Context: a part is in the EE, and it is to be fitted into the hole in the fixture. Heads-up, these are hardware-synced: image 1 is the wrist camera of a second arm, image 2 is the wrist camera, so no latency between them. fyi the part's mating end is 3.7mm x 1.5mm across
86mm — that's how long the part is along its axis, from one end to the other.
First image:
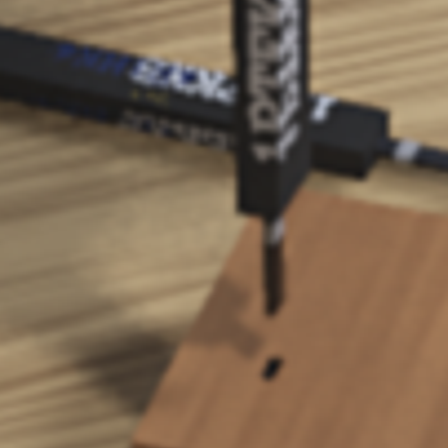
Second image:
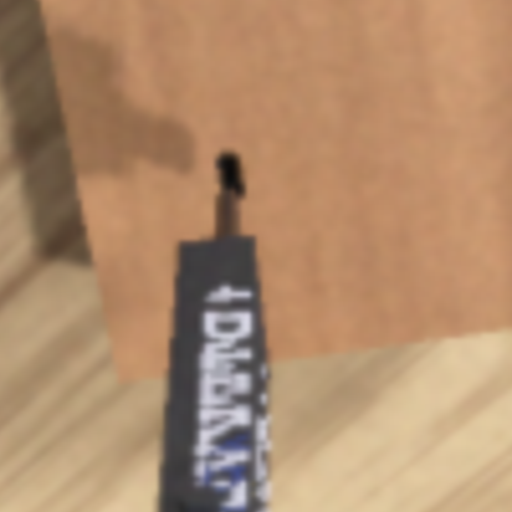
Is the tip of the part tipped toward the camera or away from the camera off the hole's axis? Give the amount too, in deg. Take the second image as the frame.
Away, 4 degrees

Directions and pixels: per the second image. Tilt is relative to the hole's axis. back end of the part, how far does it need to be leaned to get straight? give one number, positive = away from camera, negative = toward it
+4°

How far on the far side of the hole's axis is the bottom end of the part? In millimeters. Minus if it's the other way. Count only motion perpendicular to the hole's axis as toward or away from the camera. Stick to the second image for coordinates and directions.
-1.1
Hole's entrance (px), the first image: (272, 368)
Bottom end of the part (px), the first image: (274, 307)
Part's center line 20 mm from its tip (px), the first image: (272, 138)
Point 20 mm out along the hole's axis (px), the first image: (268, 213)
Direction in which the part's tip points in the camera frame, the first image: [0.03, 0.75, 0.66]
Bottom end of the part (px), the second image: (228, 214)
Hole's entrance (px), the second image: (230, 176)
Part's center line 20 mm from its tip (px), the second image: (222, 356)
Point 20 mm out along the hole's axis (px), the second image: (232, 329)
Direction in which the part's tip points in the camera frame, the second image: [0.04, -0.55, 0.84]
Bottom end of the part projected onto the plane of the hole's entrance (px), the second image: (228, 162)
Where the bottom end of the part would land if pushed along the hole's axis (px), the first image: (275, 361)
